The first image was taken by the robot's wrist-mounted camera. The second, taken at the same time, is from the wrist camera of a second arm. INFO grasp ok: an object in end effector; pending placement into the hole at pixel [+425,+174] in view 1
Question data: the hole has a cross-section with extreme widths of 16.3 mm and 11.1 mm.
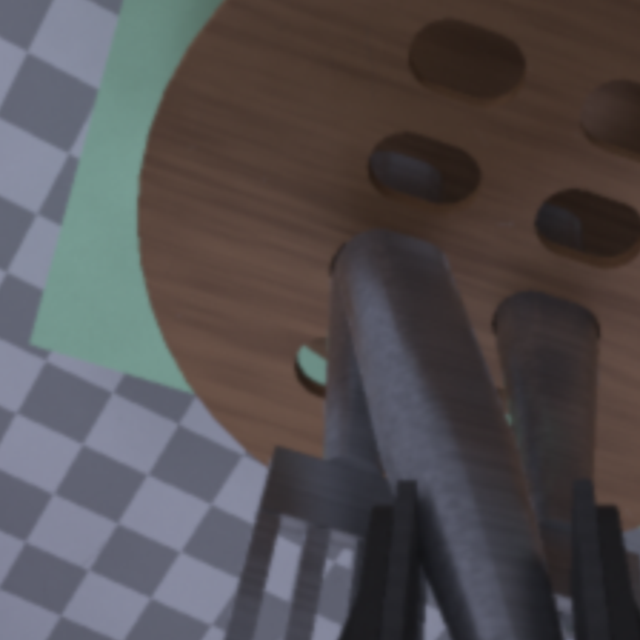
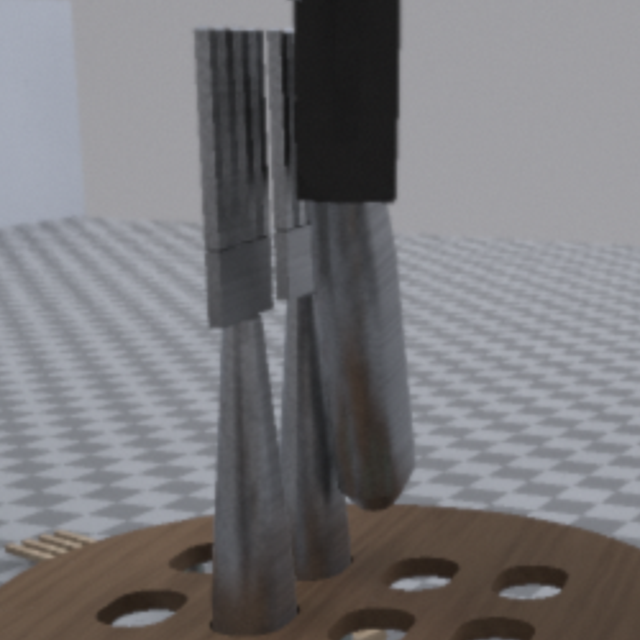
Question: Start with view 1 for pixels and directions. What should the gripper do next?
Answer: Swing the object's back end 14.9° to the left and 2.8° toward the viewer, pivoting on its leading end. Turn it 7.3° anticlockwise, as seen from its back end. Shift the object 3.5 mm to the right and 6.4 mm toward the viewer. Then slide it straight in.

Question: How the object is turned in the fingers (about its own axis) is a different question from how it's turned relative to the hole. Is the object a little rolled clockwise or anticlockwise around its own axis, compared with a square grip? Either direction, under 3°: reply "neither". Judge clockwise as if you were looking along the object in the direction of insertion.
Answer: Clockwise

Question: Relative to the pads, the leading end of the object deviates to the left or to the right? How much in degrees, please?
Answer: Left, 14.3°
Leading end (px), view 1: (388, 251)
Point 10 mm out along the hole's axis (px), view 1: (421, 207)
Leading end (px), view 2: (379, 496)
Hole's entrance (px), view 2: (420, 573)
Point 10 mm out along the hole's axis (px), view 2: (419, 511)
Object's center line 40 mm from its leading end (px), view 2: (354, 256)
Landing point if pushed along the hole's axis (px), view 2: (381, 565)
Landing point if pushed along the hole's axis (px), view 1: (394, 211)
